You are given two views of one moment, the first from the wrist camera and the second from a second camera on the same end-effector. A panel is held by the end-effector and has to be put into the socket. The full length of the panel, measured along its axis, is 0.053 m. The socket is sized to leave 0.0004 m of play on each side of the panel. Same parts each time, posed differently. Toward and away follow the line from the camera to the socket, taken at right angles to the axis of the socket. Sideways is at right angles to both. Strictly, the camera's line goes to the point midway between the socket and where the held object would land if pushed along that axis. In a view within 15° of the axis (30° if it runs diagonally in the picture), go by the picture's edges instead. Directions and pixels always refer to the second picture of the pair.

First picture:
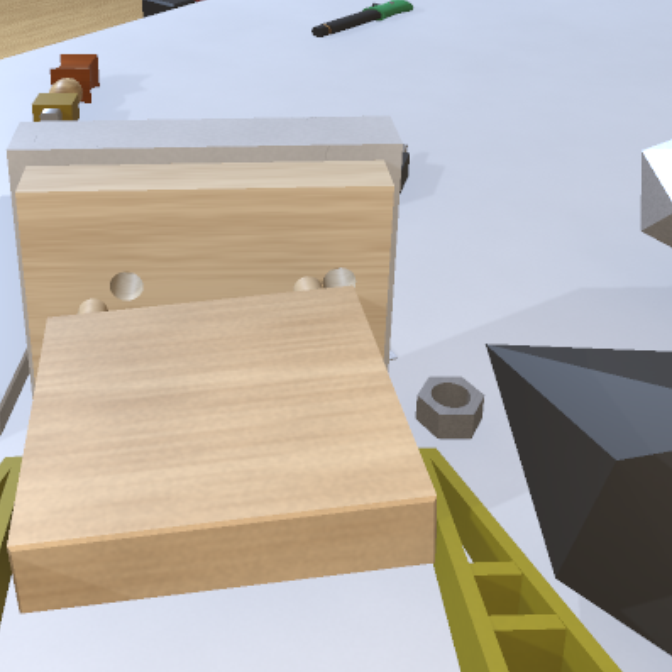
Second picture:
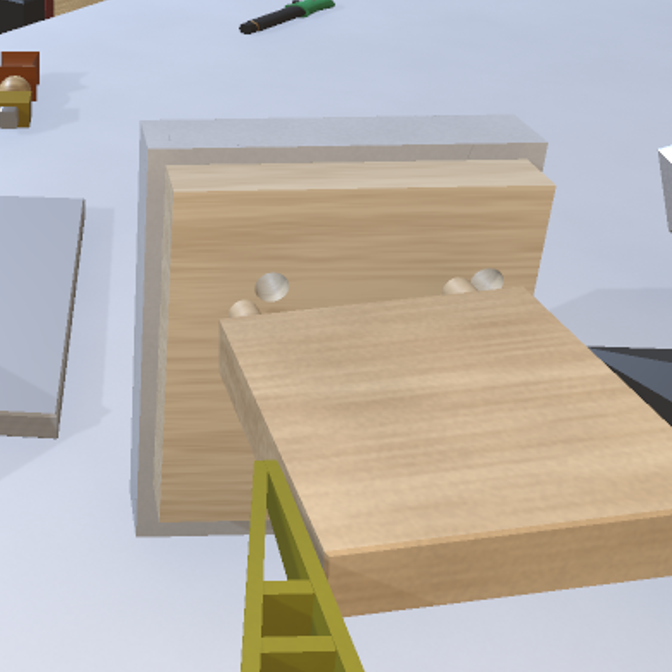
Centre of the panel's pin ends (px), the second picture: (349, 299)
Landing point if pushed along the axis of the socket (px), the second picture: (346, 293)

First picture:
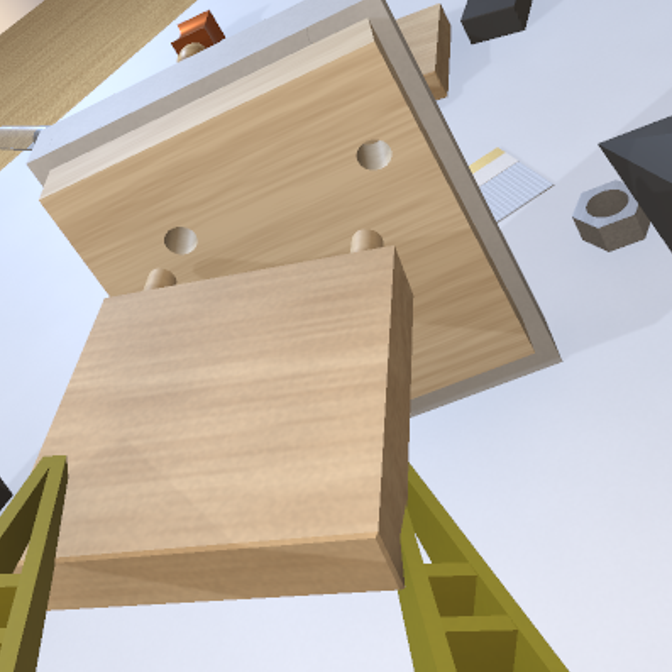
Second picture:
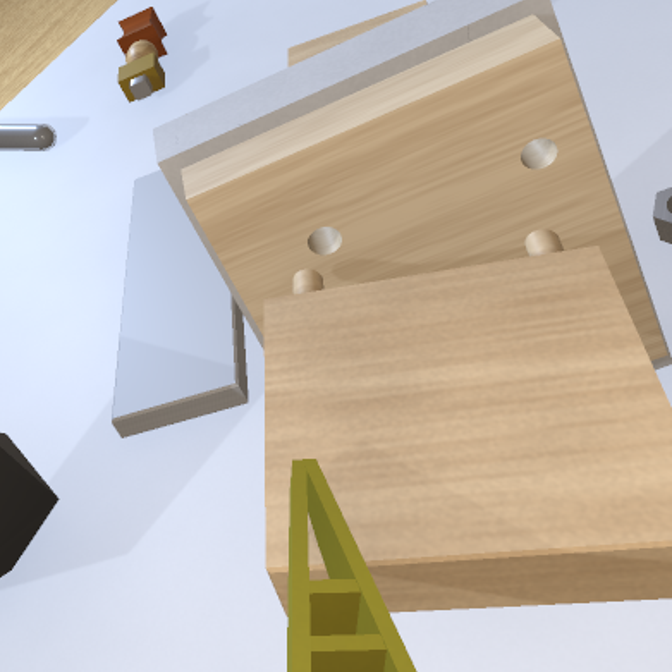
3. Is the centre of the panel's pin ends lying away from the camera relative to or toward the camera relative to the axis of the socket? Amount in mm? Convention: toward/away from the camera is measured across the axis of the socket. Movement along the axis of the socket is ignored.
Away, 5 mm
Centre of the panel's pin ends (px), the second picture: (420, 259)
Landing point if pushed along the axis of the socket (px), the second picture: (408, 237)

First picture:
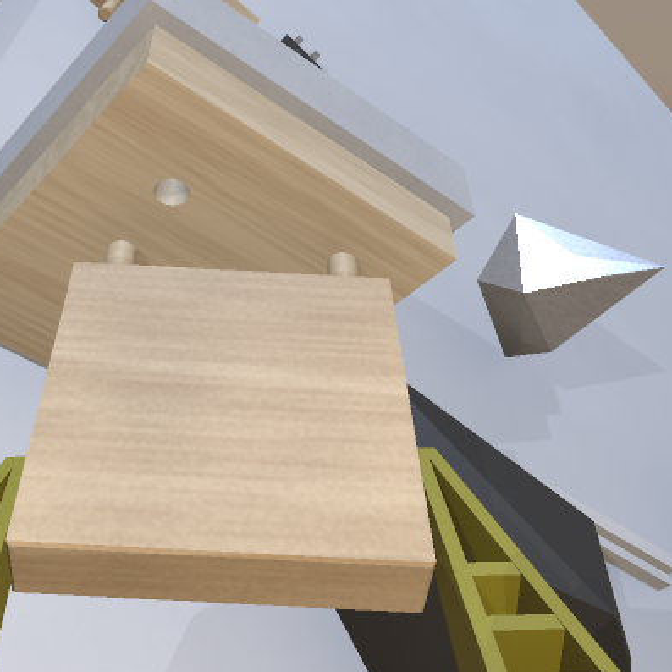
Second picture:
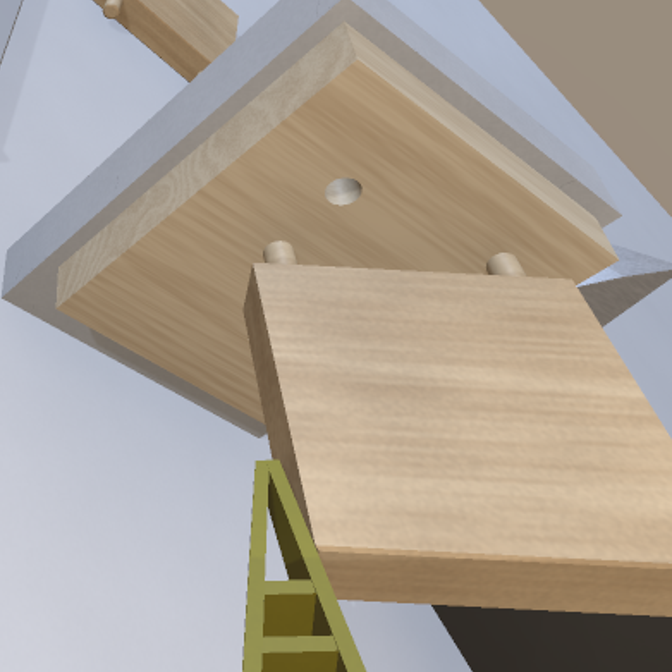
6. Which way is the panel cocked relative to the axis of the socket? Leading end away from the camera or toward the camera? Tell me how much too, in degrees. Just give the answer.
Away, 4 degrees
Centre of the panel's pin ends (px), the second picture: (389, 255)
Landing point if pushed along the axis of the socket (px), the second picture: (388, 252)

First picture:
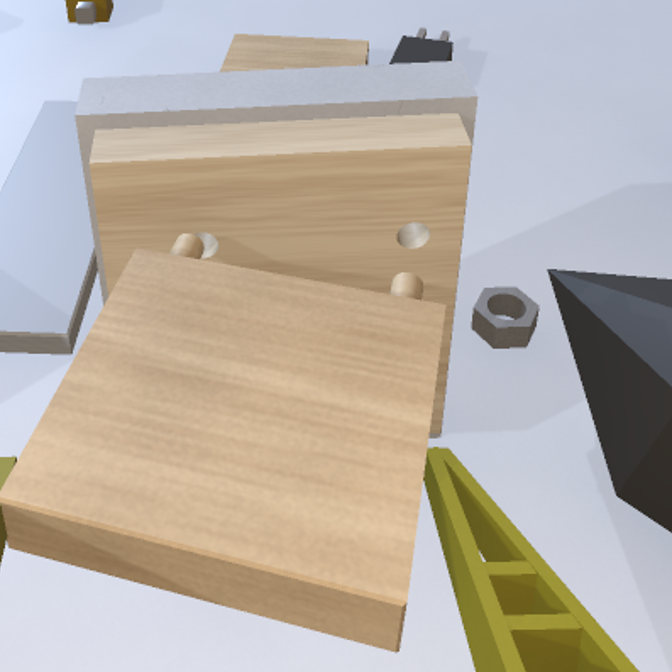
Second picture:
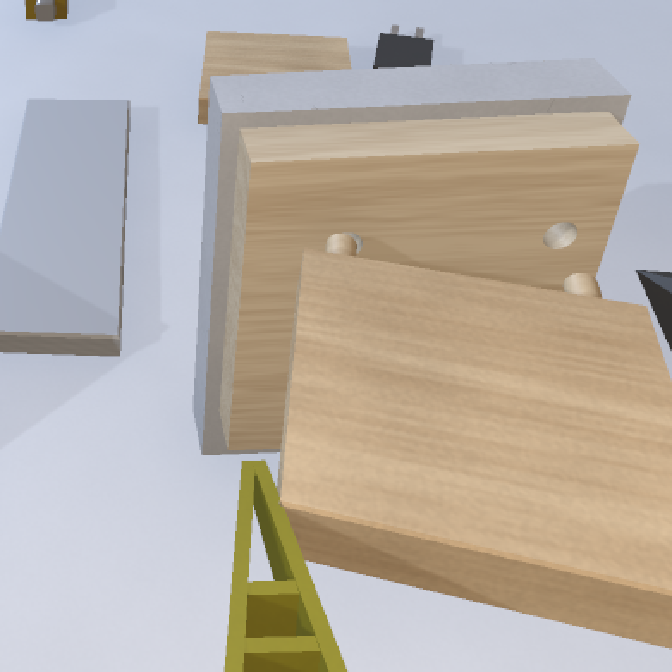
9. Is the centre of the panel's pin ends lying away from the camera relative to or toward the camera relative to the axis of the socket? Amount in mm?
Toward, 3 mm
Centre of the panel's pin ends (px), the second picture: (457, 262)
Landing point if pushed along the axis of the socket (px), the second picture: (440, 232)
